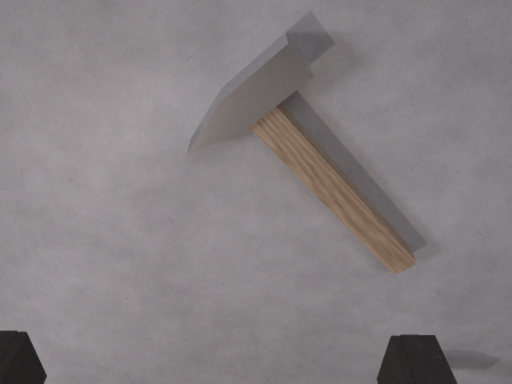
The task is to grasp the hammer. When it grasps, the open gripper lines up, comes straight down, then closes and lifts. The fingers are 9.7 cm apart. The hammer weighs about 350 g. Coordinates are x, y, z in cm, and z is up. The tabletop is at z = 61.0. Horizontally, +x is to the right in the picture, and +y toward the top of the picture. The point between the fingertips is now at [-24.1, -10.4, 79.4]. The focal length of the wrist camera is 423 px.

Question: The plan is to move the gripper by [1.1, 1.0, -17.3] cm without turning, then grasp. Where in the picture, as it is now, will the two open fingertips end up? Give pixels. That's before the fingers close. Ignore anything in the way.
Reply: [172, 89] and [332, 92]

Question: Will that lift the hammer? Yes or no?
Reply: Yes
